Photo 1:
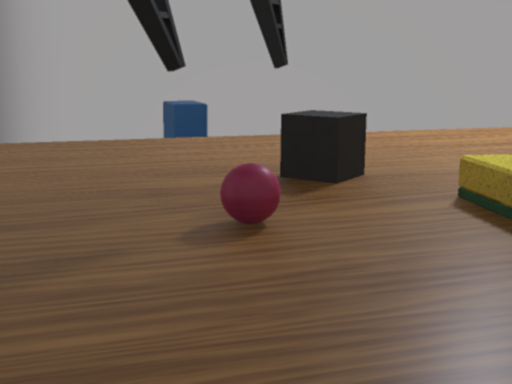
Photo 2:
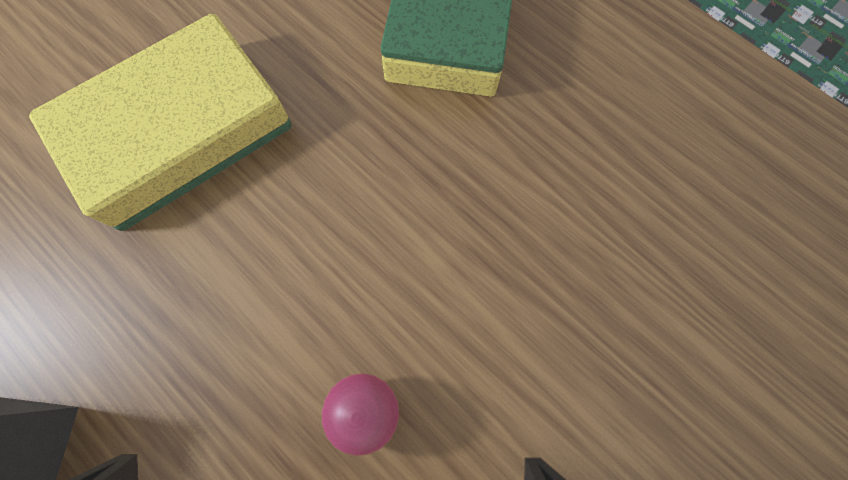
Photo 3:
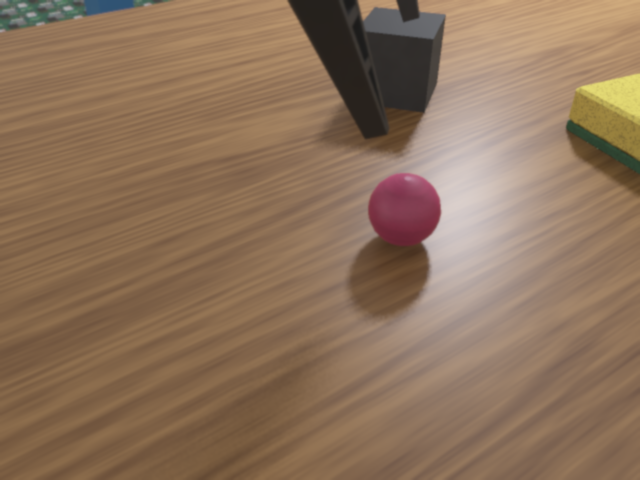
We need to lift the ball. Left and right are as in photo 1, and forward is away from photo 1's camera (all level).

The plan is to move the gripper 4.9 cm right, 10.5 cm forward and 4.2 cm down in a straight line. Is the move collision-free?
No
